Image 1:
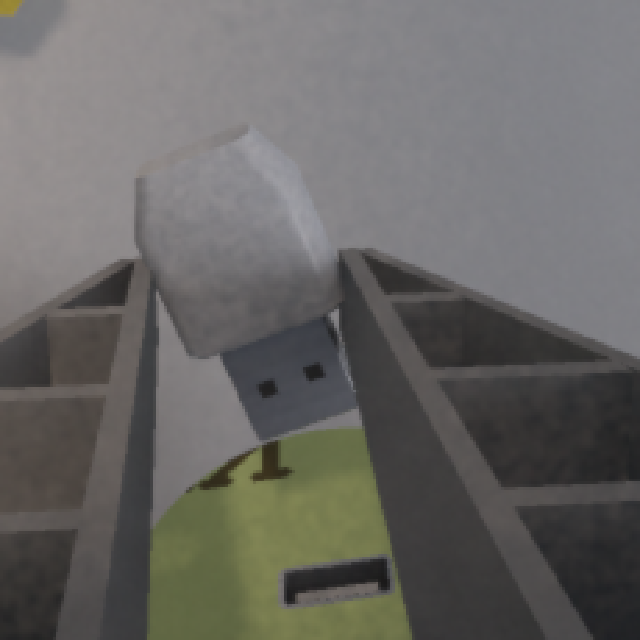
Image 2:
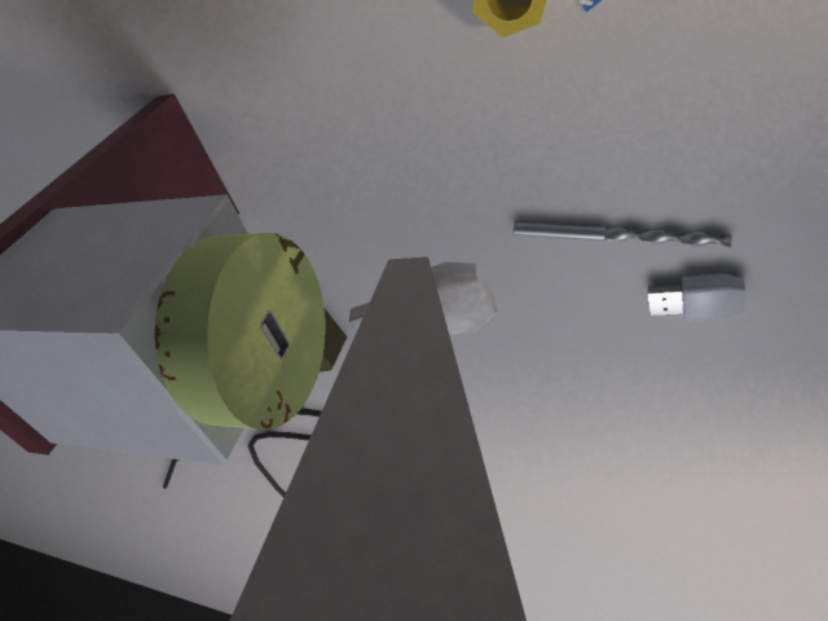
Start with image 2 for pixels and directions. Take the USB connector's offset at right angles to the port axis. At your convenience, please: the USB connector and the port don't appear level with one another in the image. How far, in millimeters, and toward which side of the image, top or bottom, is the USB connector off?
Toward the top, 1.6 mm
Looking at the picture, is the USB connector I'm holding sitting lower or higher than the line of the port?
higher
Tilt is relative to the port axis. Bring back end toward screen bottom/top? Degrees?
Toward screen bottom, 18°
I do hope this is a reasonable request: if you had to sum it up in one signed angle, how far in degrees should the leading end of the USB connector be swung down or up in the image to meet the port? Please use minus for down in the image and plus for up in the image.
+18°
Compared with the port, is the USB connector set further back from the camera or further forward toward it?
Further back
